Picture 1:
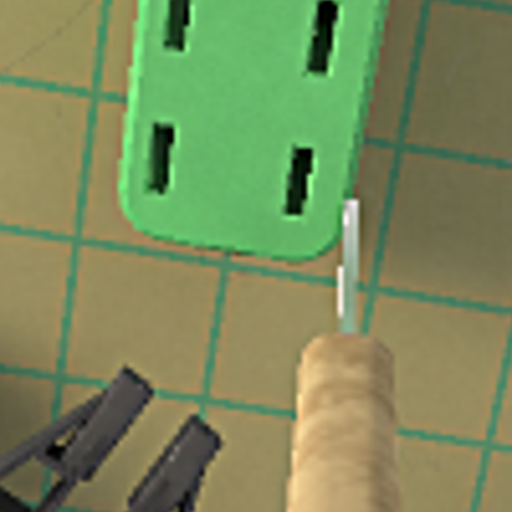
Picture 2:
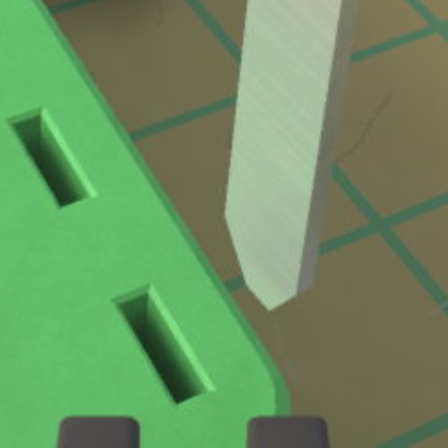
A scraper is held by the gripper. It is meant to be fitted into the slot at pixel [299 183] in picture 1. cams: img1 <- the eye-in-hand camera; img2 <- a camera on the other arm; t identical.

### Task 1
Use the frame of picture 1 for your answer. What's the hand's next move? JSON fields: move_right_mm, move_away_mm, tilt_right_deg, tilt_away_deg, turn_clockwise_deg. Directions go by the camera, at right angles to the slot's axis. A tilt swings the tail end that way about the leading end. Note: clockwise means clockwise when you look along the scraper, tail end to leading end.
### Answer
{"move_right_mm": -10.6, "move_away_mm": -3.4, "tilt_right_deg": -1, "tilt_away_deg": 2, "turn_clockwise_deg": 7}
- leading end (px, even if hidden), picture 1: [349, 215]
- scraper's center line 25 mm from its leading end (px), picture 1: [348, 265]
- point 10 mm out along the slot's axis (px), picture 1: [296, 202]
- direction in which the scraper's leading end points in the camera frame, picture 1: [0.00, -0.34, 0.94]
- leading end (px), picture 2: [261, 295]
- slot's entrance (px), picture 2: [162, 343]
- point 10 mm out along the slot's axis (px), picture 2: [167, 291]
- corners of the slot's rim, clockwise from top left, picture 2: [117, 301], [148, 289], [208, 387], [176, 401]
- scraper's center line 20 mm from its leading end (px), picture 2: [277, 177]
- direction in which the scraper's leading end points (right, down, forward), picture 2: [-0.07, 0.75, 0.66]
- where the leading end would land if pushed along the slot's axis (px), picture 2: [256, 326]
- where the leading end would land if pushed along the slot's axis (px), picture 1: [350, 204]
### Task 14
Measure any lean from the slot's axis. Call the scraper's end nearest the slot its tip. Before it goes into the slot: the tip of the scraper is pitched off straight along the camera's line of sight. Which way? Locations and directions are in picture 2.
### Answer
Toward the lens
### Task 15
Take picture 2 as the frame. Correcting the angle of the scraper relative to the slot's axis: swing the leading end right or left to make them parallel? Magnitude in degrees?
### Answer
1° left
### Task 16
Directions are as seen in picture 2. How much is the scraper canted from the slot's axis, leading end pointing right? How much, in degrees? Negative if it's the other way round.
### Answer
1
